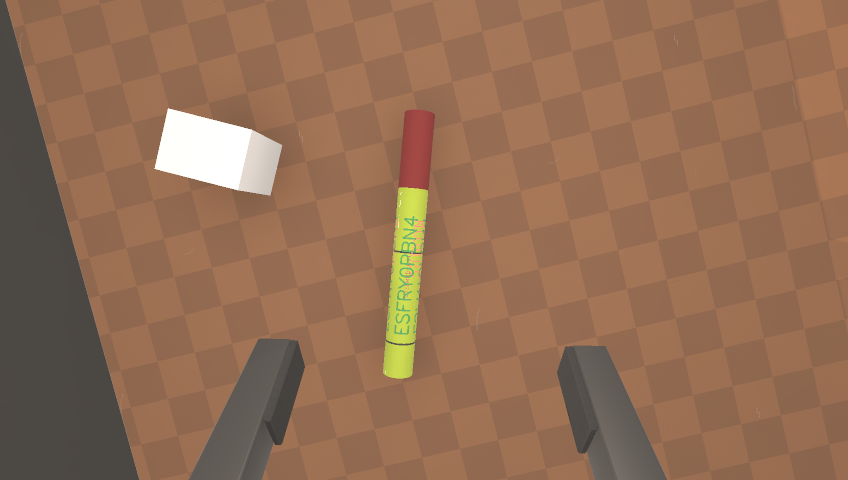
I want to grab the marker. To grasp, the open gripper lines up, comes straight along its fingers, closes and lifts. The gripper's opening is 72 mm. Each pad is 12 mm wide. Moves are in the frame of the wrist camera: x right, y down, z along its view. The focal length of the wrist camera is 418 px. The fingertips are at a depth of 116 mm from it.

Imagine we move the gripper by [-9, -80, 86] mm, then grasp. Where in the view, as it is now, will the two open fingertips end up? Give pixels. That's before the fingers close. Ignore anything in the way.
[335, 139] and [483, 141]

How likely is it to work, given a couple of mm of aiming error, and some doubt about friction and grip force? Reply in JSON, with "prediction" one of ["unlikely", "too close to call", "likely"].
{"prediction": "unlikely"}
